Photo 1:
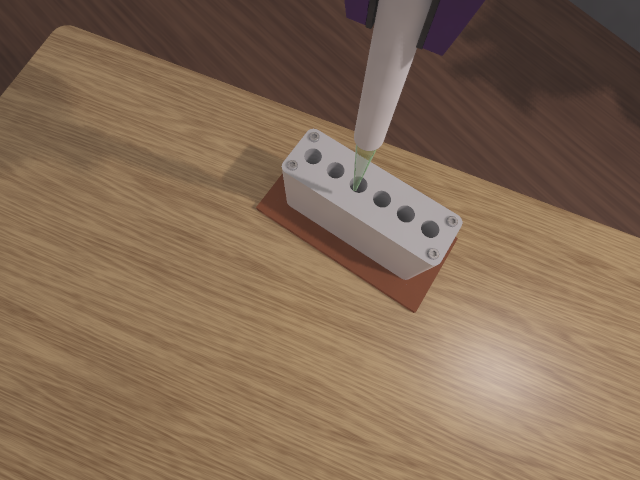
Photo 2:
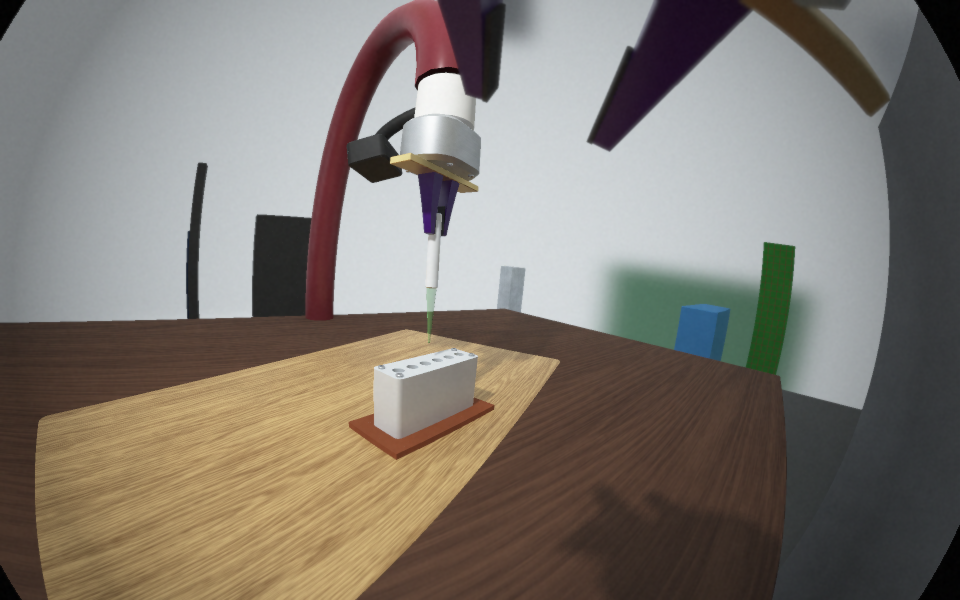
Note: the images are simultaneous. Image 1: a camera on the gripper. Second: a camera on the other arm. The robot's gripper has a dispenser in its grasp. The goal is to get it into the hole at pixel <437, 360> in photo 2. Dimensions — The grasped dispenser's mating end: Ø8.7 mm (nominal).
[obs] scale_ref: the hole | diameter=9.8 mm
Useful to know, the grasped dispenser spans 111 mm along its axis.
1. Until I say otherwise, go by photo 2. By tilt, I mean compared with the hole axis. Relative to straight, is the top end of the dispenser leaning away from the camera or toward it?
It leans 3 degrees away from the camera.
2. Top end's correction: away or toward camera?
toward
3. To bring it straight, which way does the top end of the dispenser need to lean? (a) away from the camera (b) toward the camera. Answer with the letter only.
b
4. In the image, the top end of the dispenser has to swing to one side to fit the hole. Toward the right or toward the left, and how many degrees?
Toward the right, 2°
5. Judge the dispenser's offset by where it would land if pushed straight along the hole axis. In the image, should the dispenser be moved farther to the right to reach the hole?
Yes
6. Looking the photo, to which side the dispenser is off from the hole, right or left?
Left
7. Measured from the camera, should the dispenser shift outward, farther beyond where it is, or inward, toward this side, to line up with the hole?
Inward
